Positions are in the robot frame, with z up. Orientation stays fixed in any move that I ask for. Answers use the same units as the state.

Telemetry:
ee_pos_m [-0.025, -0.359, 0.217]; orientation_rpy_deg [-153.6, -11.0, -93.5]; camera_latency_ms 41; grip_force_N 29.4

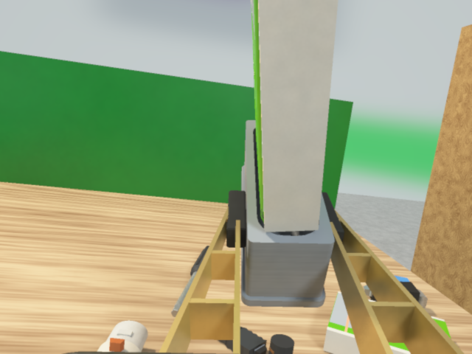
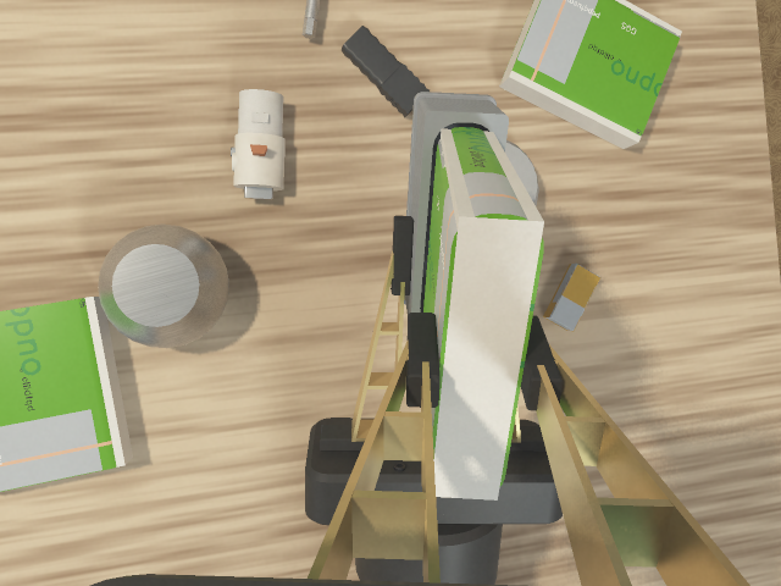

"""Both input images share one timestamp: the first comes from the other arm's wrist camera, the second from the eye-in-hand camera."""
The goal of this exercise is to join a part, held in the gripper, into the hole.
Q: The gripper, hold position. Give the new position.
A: [-0.025, -0.359, 0.217]
